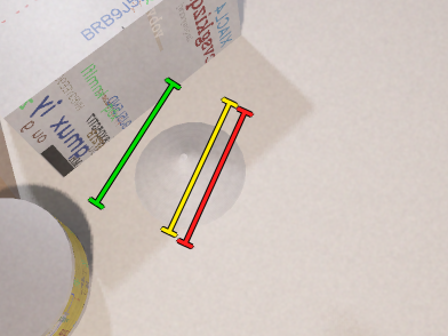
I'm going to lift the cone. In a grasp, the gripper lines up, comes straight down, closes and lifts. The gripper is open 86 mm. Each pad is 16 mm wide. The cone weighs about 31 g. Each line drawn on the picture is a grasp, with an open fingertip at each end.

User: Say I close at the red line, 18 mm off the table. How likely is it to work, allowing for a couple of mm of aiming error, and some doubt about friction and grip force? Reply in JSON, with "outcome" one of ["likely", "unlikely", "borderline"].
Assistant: {"outcome": "unlikely"}
